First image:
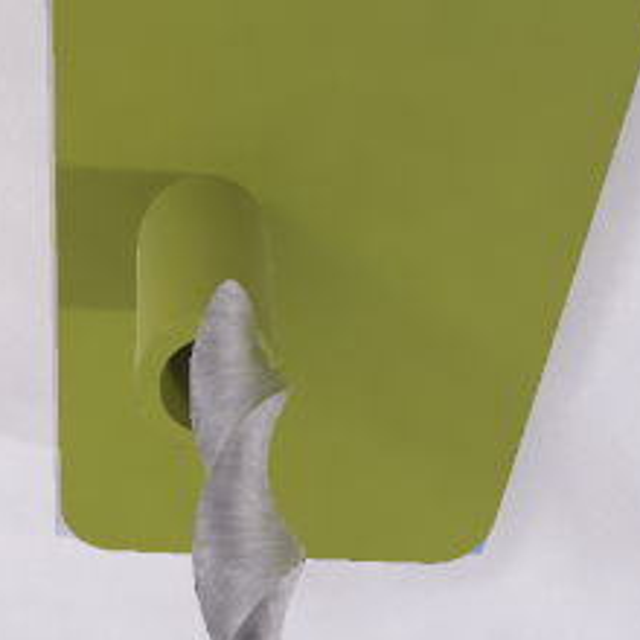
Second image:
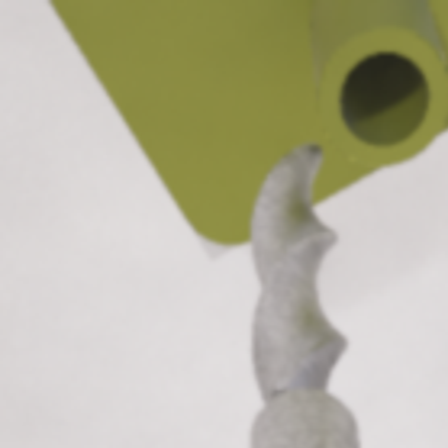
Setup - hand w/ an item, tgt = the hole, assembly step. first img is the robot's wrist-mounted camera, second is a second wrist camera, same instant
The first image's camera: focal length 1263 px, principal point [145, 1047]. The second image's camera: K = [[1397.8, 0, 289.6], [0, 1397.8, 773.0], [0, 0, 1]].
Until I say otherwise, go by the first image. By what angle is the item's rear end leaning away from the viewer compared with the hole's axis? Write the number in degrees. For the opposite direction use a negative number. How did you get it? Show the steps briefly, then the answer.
If it were straight, the item would be seen about 29° from end-on
It's seen about 29° from end-on
Its rear end leans 29 - 29 = 0°
Answer: 0

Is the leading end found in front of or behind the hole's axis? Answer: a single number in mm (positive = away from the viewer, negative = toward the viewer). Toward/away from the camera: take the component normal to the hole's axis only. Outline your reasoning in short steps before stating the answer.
The first image: leading end at [235, 328], hole at [208, 386]
The second image: leading end at [291, 175], hole at [384, 100]
Let g be the gap along the axis, d the offset away from the first image's camera, and s the offset to the right in the first image
s ≈ 3.7 mm
In the first image it looks -5.9 mm out along the axis: 0.52 g + 0.86 d - 0.02 s = -5.9
In the second image it looks -14.7 mm across the axis (right is positive): 0.92 d - 0.4 s = -14.7
Solving: g = 12.6 mm, d = -14.4 mm
Answer: -14.4

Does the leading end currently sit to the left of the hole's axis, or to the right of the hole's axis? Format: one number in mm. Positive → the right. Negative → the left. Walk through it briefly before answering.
Leading end at [235, 328], hole at [208, 386]
Gap along the axis ≈ 12.5 mm
Pushed straight in, it lands at [232, 271]
Its miss has a component of 29.1 px to the right
Scale that way ≈ 7.8 px/mm
Offset = 29.1 / 7.8 = 3.7 mm
Answer: 3.7

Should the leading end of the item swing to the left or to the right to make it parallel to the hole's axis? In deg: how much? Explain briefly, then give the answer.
Leading end at [235, 328]
50 mm back along its center line: [252, 613]
If it were straight, that would be at [252, 613]
The difference has a component of 0.0 px to the right
At about 10.24 px/mm, that's 0.0 / 10.24 = 0.0 mm
Its rear end leans asin(0.0 / 50) = 0° that way
Answer: 0°
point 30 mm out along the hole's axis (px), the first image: [213, 530]
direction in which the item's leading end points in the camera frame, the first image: [0.00, -0.85, 0.52]
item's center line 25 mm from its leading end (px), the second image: [295, 250]
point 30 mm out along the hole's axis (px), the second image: [399, 181]
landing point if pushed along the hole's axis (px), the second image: [289, 142]

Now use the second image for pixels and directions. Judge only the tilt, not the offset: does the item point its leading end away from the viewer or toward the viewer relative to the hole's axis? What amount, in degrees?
0°
